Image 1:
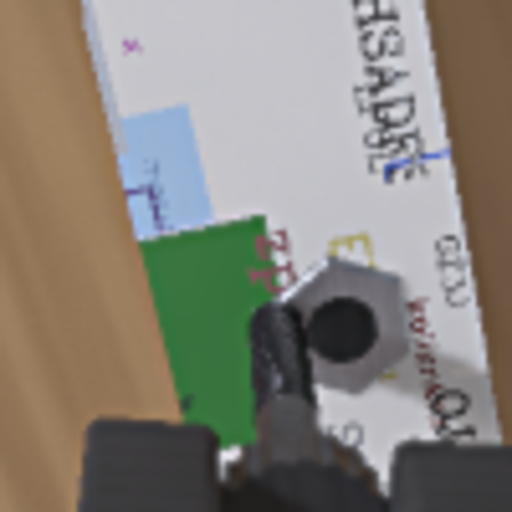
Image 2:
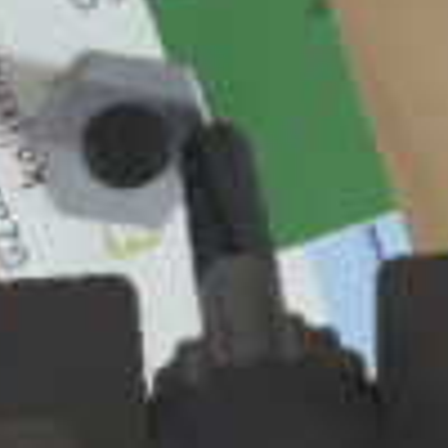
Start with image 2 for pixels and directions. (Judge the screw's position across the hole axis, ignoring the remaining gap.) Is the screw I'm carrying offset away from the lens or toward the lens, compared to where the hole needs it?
It's offset away from the lens.

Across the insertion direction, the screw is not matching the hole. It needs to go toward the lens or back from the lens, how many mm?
Toward the lens, 0.8 mm.

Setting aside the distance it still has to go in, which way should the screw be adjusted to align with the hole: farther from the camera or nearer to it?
Nearer

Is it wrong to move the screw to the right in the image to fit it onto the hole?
Yes

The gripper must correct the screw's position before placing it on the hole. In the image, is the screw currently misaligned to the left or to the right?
To the right

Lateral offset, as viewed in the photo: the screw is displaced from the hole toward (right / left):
Right
